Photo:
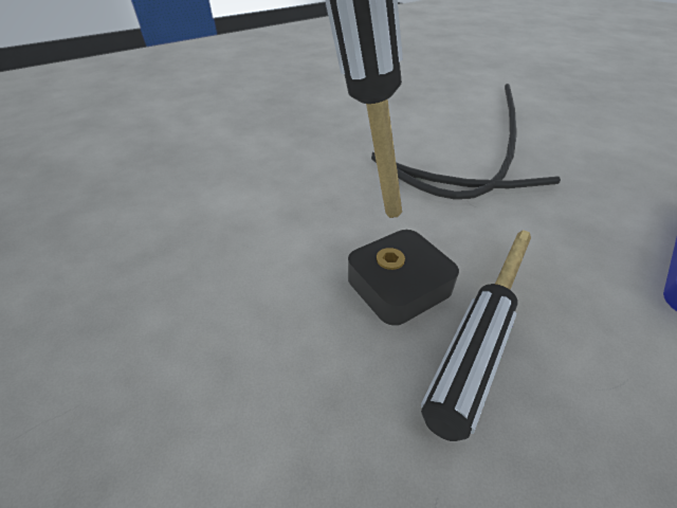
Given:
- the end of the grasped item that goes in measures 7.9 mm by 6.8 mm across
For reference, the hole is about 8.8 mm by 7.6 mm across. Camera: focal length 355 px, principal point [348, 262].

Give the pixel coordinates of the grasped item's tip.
[394, 213]
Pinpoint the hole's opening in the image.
[390, 257]
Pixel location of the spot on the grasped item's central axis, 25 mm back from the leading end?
[387, 167]
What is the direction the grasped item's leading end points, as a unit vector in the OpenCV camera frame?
[0.21, 0.66, 0.72]
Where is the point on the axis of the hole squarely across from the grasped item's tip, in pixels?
[396, 212]
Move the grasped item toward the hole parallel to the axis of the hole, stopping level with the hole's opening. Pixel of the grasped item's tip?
[388, 258]
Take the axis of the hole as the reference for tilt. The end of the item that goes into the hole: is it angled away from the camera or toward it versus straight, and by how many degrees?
Away from the camera, 5°
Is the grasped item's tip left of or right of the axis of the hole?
Left
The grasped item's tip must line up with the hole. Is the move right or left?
Right
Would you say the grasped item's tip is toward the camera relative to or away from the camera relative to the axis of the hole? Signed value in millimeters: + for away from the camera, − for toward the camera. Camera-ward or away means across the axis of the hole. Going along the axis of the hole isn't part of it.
-1.1
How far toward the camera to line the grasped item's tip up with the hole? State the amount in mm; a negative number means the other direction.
-1.1
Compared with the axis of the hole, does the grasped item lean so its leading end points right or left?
Right
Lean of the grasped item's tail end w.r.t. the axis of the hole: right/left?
Left
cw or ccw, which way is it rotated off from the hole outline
cw
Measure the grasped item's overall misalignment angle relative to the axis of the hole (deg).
13
